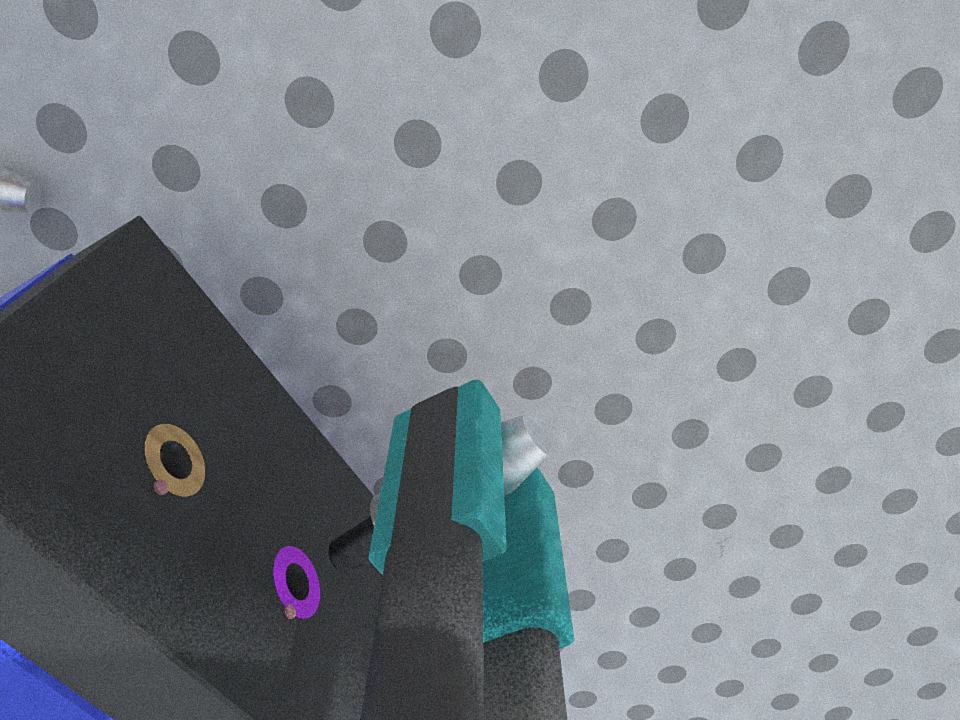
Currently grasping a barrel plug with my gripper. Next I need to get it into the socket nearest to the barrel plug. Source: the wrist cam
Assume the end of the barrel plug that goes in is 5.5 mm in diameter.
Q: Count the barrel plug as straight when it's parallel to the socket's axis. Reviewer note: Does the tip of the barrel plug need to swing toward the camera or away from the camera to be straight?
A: The tip needs to swing 5° toward the camera.

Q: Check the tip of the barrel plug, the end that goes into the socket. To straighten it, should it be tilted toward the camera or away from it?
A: Toward the camera

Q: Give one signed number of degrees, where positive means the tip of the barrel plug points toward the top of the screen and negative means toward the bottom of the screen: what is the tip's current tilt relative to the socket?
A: -7

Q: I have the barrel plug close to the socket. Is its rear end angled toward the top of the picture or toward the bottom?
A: Top

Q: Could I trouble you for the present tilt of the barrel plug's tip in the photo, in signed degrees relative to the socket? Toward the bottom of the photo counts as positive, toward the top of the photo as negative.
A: +7°

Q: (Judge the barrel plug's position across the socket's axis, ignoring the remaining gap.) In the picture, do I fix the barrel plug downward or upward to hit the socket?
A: Fix it downward in the picture.

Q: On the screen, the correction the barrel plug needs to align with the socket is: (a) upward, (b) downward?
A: (b) downward
